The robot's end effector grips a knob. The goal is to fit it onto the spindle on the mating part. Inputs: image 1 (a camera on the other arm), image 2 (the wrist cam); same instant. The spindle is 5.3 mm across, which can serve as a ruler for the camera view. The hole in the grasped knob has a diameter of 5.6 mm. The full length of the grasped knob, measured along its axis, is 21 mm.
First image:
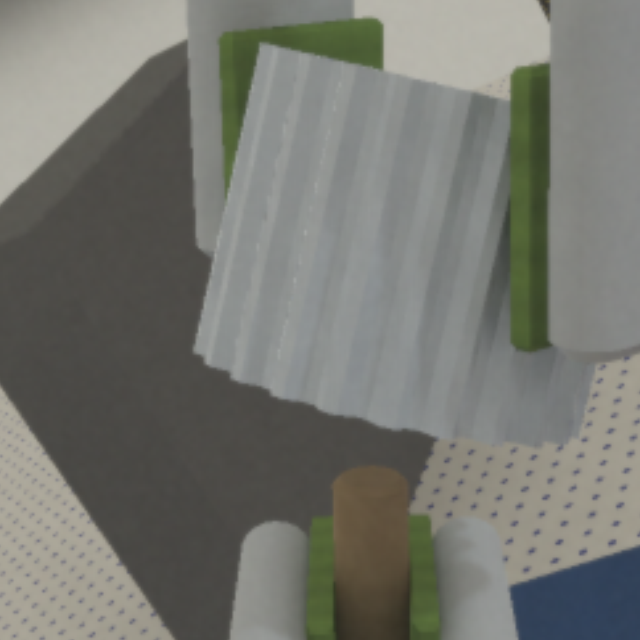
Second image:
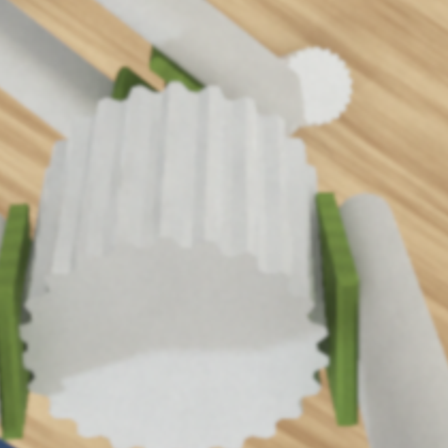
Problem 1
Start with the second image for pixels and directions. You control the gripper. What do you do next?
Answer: Tilt the knob's rear end 4 degrees to the right and 15 degrees nearer to the camera, pivoting on its leading end. Shift the knob 1 mm to the right and 1 mm nearer to the camera. Then slide it straight on.
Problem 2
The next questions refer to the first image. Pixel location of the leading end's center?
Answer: (387, 387)
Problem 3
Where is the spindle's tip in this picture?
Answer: (370, 476)
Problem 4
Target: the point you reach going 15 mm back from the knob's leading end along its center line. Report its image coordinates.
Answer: (437, 172)
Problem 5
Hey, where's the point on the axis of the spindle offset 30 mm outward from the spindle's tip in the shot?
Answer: (361, 43)
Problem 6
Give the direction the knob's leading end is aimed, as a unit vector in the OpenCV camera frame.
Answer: [-0.22, 0.97, 0.11]
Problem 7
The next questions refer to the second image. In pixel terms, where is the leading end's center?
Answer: (180, 192)
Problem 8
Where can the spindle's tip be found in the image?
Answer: (191, 158)
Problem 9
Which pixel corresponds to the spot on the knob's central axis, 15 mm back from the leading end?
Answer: (174, 304)
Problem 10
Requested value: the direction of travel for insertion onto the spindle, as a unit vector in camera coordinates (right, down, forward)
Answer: [-0.03, -0.29, 0.96]
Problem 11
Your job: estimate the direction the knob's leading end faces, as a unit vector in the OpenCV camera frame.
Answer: [0.03, -0.53, 0.85]
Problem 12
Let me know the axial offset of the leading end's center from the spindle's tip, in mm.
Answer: 7
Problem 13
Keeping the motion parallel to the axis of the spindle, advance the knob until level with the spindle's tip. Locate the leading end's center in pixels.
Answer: (179, 164)
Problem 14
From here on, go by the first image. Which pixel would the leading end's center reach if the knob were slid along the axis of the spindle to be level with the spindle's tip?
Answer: (389, 479)
